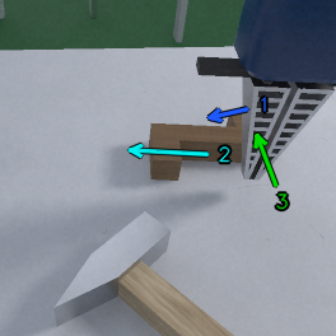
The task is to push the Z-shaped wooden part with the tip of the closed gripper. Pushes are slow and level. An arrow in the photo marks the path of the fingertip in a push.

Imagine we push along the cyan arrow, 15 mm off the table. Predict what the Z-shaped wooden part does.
It slides, and turns clockwise by about 15° (seen from above).
